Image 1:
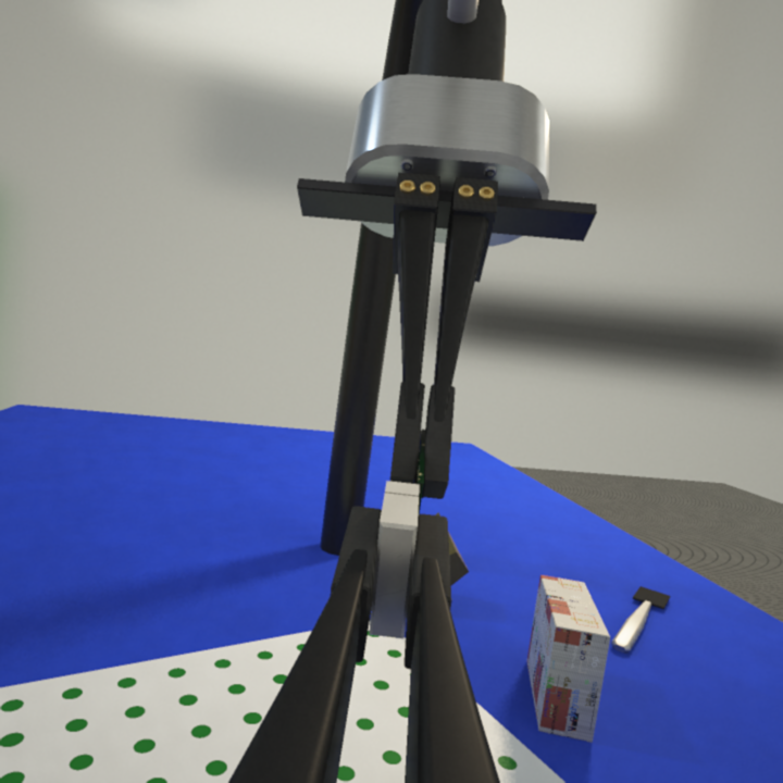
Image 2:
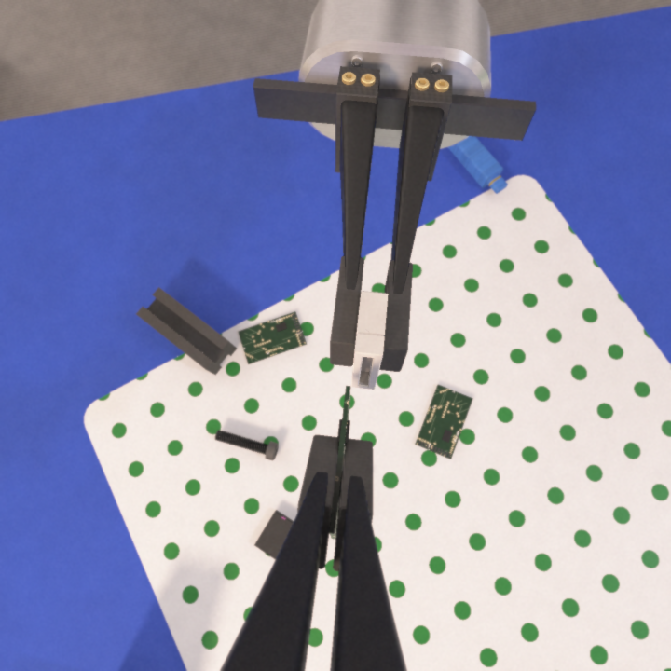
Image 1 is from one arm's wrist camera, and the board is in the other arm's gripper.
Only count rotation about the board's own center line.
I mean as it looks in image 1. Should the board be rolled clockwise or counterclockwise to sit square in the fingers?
Counterclockwise
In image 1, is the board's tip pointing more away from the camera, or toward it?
Toward
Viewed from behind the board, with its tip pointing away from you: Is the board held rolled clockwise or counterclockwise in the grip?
Counterclockwise
